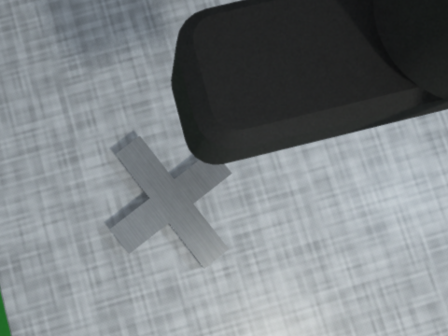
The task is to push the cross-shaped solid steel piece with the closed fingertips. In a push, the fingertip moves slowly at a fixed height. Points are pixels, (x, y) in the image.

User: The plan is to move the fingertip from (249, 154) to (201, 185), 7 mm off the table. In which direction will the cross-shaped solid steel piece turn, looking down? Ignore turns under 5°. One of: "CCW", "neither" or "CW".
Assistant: neither
